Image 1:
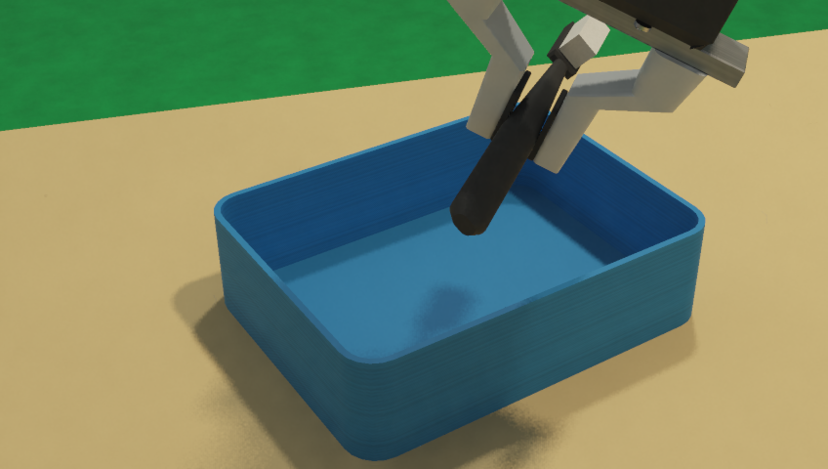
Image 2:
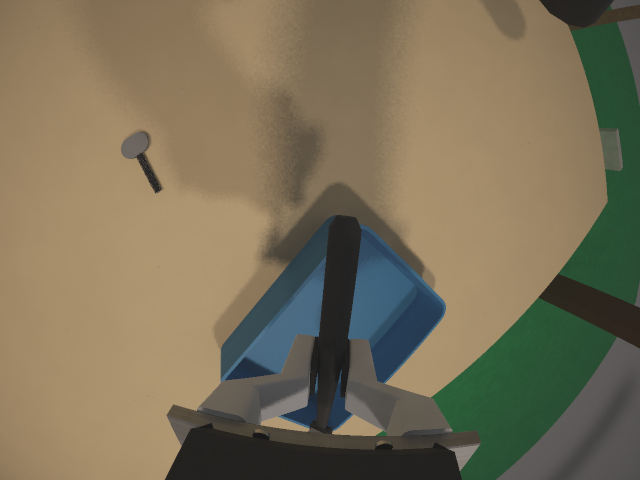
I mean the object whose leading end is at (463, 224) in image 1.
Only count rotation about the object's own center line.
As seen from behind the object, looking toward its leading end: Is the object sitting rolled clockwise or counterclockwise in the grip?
counterclockwise

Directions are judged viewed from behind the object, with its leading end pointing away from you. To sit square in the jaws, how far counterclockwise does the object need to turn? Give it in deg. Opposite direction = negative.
-25

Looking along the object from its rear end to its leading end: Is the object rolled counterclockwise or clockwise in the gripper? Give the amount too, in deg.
25 deg counterclockwise
